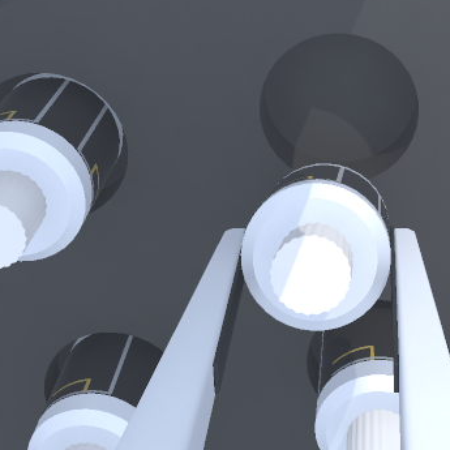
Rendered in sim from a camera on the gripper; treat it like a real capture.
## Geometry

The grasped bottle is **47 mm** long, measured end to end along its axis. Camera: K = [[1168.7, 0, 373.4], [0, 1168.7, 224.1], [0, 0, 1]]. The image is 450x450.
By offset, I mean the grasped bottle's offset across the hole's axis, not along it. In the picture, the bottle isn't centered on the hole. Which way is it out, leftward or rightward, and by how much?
Leftward, 0.7 mm

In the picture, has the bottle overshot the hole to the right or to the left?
It has overshot to the left.

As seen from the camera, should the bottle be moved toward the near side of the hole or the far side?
near

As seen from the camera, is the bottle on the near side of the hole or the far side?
far

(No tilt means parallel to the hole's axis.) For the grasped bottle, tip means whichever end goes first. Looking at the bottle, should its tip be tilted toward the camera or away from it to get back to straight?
toward

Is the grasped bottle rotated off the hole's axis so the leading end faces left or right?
right

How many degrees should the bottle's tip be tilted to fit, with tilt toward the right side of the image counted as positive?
-2°
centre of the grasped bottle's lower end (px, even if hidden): (325, 225)
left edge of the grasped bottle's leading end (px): (273, 220)
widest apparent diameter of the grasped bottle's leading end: 104 px
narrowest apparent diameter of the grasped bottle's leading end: 102 px
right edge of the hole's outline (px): (418, 118)
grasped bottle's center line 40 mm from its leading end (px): (313, 266)
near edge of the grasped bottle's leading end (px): (330, 174)
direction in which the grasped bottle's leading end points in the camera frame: [0.00, -0.15, 0.99]
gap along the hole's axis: 4.3 mm
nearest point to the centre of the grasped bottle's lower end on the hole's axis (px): (338, 119)
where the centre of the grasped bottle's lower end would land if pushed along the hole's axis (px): (326, 215)
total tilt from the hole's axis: 16°
